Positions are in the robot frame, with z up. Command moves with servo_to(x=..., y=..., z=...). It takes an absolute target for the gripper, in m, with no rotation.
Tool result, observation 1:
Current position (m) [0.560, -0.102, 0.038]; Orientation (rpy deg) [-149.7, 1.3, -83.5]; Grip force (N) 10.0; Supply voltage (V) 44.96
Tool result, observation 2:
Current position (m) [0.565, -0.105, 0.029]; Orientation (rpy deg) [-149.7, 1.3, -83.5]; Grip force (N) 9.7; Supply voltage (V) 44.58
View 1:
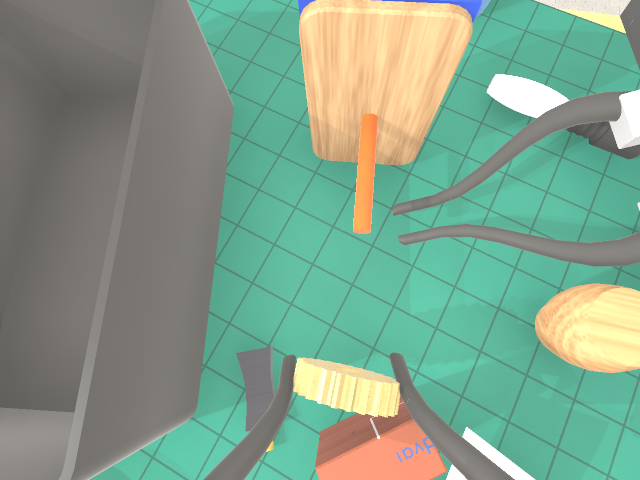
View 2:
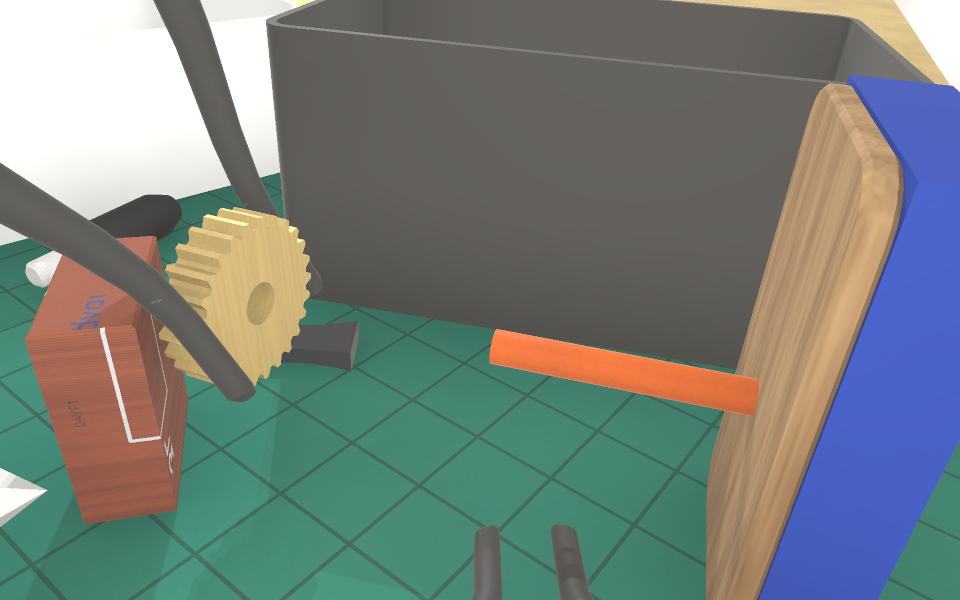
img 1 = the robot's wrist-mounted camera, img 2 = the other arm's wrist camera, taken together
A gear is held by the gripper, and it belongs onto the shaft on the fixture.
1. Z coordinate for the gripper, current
0.029 m

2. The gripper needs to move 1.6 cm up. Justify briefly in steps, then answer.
Now at [0.565, -0.105, 0.029]
Move by [0.000, 0.000, 0.016]
x: 0.565 + 0.000 = 0.565
y: -0.105 + 0.000 = -0.105
z: 0.029 + 0.016 = 0.045
Answer: servo_to(x=0.565, y=-0.105, z=0.045)

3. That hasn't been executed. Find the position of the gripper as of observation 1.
[0.560, -0.102, 0.038]
